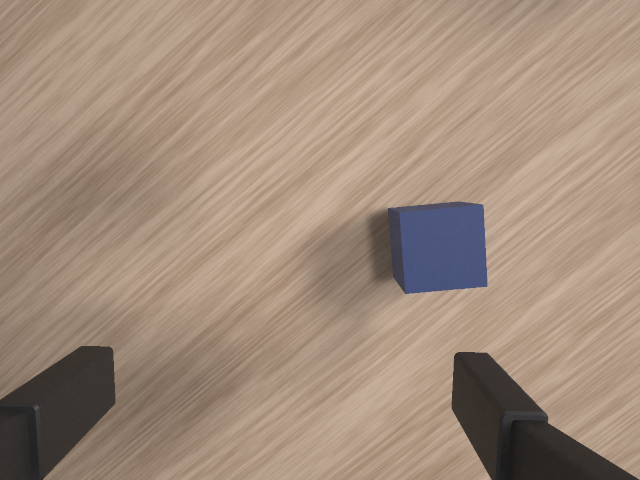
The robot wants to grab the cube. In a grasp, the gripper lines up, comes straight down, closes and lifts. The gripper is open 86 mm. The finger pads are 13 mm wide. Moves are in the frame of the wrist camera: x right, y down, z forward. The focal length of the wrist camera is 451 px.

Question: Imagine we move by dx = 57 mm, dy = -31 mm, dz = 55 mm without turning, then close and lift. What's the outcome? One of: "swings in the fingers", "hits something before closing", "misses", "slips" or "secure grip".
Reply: secure grip

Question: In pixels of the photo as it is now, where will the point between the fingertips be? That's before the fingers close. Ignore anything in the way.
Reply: (446, 252)
